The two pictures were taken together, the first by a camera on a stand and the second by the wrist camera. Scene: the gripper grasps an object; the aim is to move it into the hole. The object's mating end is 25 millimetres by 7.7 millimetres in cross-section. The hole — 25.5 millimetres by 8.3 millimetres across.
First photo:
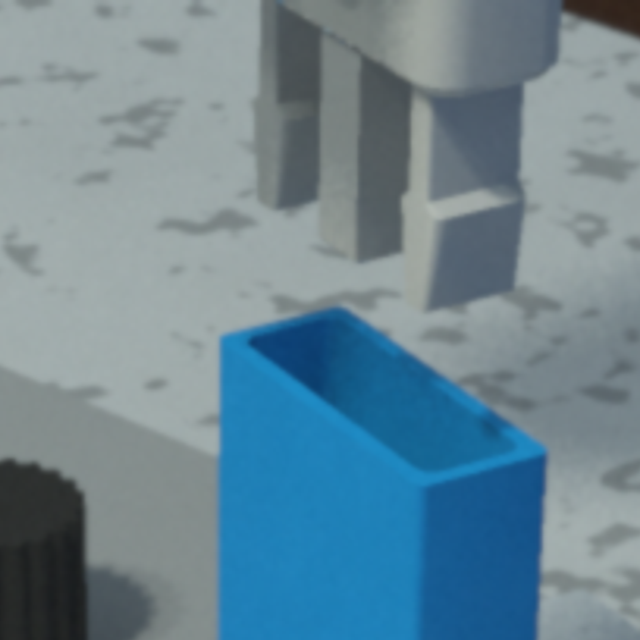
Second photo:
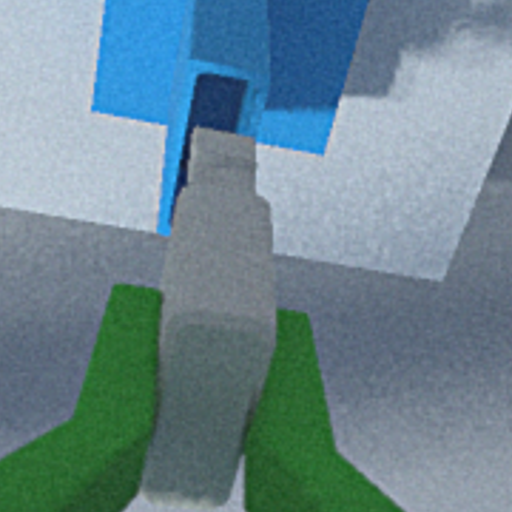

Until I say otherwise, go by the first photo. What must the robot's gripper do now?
It's lined up and straight, so guide it straight in.
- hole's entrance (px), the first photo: (378, 392)
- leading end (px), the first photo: (383, 243)
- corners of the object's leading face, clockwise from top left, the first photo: (255, 200), (346, 178), (517, 290), (422, 314)
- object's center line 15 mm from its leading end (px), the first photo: (388, 42)
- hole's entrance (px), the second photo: (210, 158)
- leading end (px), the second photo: (208, 206)
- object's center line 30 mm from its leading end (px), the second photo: (203, 361)
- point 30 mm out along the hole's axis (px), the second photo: (205, 295)
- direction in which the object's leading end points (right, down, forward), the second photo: [-0.05, -0.68, 0.73]
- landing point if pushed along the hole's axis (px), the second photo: (210, 158)
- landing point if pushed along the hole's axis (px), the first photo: (378, 392)
